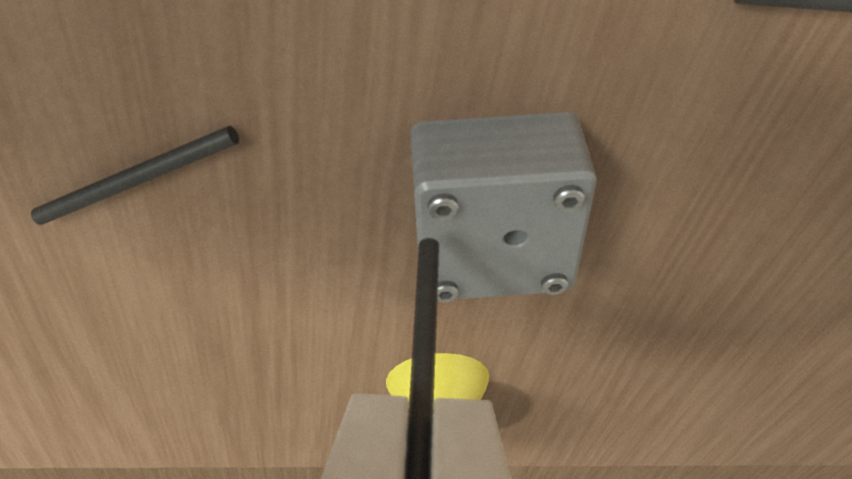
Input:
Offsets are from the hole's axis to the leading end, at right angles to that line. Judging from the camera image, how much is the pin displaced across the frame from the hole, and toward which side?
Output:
17.6 mm toward the left
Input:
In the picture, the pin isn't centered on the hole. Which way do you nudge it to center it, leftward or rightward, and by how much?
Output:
Rightward, 17.6 mm
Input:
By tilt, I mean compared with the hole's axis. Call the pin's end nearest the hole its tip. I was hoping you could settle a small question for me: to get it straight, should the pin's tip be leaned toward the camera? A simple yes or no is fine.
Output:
Yes
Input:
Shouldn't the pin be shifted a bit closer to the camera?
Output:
No
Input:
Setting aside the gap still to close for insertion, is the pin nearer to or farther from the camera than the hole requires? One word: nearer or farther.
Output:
nearer
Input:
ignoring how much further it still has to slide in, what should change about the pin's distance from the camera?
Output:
make it farther
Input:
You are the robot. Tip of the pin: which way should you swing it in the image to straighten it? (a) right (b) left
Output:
b
